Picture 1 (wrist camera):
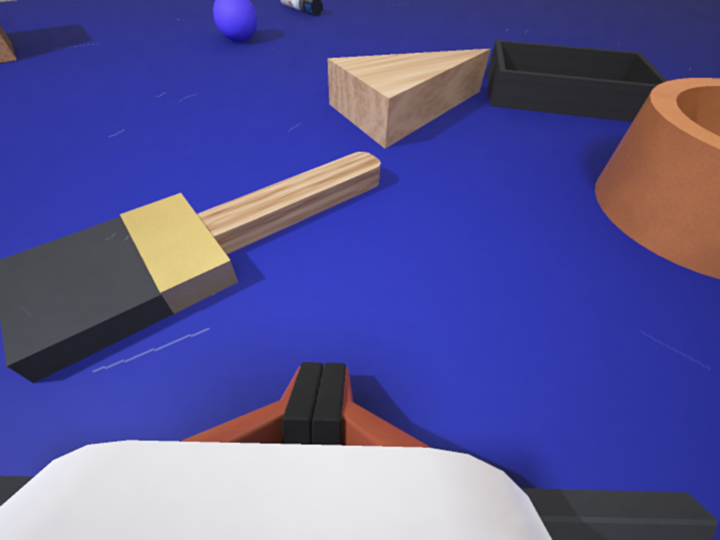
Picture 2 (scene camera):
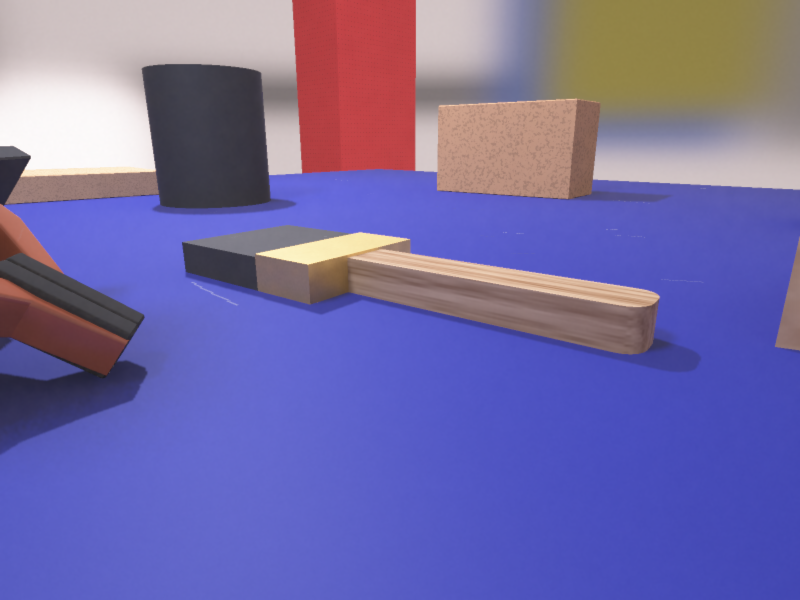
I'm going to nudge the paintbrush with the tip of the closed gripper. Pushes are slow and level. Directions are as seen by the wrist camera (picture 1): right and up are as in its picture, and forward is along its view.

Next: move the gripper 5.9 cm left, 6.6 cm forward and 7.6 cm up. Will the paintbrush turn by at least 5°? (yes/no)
yes

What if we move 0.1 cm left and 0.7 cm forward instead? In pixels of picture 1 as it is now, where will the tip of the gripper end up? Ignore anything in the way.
(321, 373)

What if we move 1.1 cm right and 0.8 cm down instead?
(358, 403)
